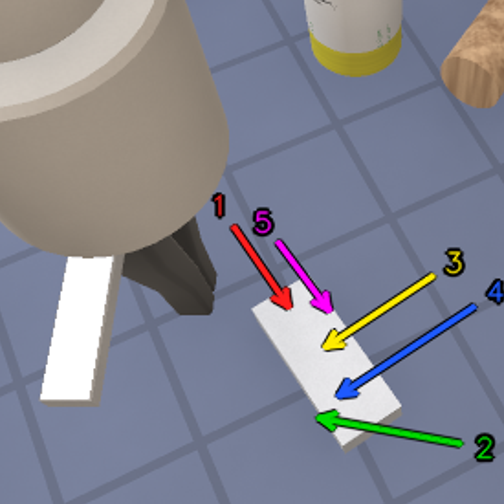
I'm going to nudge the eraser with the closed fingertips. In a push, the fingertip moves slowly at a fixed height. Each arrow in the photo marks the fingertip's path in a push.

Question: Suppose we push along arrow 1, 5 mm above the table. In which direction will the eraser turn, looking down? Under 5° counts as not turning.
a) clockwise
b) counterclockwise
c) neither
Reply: c
